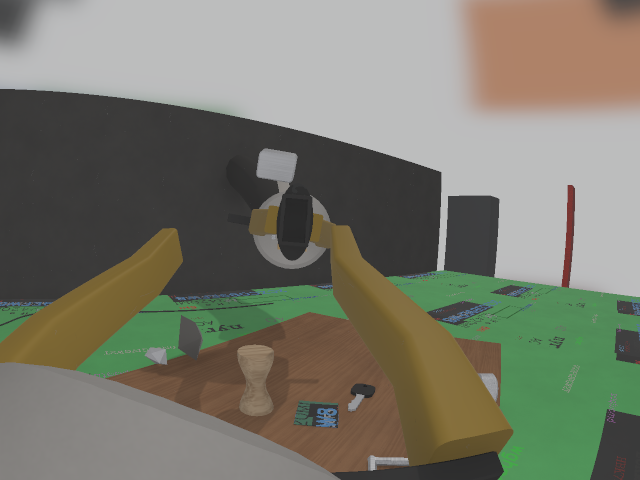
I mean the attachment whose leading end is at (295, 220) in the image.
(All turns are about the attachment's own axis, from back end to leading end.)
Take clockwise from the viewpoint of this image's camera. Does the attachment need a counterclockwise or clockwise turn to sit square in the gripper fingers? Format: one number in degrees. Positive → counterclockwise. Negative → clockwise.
-6

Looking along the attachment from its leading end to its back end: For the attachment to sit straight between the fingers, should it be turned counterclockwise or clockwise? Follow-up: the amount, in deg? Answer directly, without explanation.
clockwise, 6°

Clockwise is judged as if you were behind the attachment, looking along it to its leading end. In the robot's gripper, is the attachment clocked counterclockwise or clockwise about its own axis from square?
clockwise
